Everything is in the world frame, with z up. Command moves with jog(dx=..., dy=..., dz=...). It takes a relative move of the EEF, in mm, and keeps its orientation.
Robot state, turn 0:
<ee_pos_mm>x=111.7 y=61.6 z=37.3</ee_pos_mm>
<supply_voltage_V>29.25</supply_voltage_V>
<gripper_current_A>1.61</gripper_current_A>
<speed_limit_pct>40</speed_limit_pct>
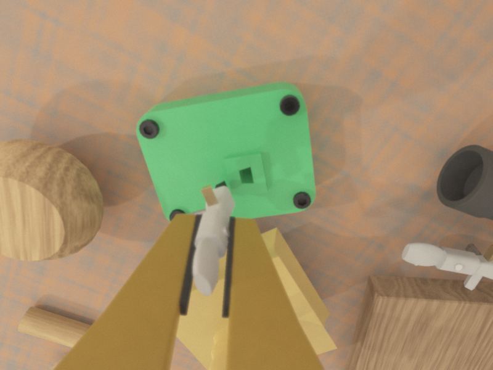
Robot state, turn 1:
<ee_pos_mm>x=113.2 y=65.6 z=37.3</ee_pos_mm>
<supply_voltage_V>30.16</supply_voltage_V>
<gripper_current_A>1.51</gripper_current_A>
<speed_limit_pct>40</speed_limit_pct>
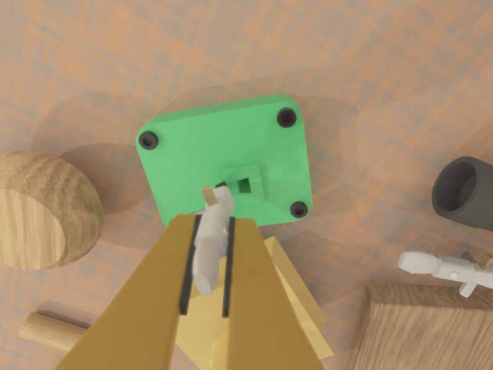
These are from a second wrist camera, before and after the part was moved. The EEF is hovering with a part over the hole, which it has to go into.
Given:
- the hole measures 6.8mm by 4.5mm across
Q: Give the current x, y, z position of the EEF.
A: x=113.2 y=65.6 z=37.3
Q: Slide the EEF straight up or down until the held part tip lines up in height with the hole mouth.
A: jog(dx=0.0, dy=0.0, dz=-1.7)
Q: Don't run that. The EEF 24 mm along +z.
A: jog(dx=0.0, dy=0.0, dz=24.0)
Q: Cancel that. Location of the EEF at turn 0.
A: x=111.7 y=61.6 z=37.3
